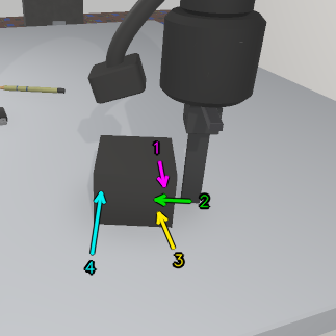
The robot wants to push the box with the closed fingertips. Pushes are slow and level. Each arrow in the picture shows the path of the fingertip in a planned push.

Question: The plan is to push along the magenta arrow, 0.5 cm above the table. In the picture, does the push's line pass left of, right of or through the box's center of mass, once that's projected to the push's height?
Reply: Right of it

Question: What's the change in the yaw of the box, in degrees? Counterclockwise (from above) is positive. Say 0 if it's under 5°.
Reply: -12
